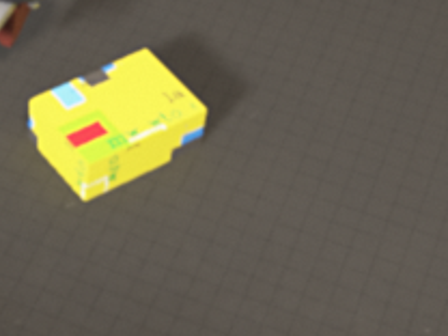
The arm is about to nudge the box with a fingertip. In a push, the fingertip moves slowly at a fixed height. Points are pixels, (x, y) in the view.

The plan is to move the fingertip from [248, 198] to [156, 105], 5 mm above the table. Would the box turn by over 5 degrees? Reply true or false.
true
